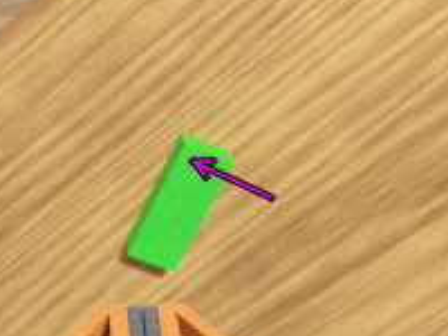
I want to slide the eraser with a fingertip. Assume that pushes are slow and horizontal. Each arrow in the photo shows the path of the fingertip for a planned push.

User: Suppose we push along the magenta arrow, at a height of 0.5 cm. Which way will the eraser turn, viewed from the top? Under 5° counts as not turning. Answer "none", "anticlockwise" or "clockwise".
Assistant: anticlockwise
